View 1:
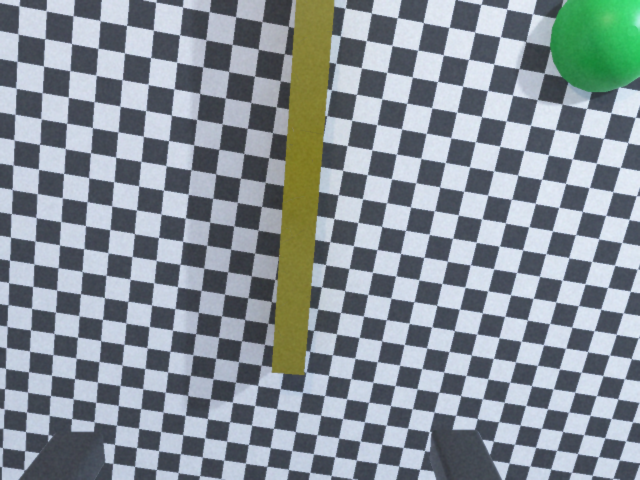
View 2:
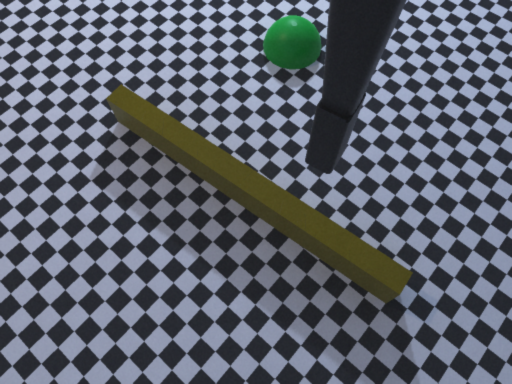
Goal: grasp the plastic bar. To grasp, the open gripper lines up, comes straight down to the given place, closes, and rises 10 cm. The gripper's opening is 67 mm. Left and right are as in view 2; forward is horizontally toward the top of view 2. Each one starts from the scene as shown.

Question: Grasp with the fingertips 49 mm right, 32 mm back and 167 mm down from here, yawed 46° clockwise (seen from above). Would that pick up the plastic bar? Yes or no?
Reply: No

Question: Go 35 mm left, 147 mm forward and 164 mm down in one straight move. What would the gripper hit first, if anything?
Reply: The dome

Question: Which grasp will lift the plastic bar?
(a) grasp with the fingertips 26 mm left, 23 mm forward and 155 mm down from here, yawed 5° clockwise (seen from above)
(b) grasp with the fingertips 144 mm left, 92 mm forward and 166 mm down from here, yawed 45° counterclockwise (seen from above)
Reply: (a)
